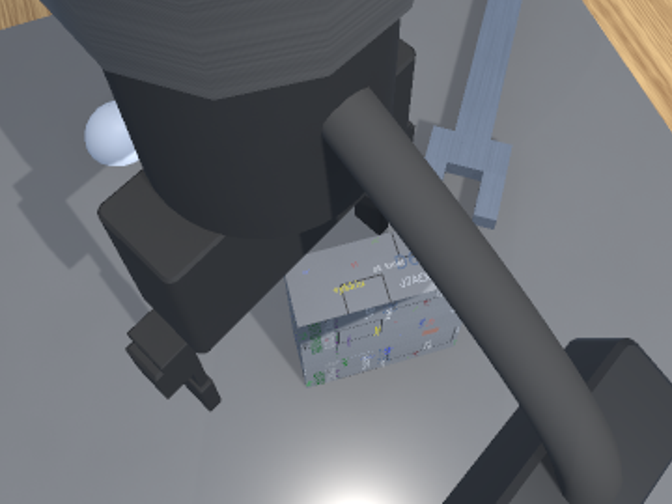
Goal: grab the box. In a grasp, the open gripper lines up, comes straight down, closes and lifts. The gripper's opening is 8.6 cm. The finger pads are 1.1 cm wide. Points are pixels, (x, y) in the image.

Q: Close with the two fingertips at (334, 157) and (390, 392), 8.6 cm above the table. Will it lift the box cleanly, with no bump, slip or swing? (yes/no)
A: no
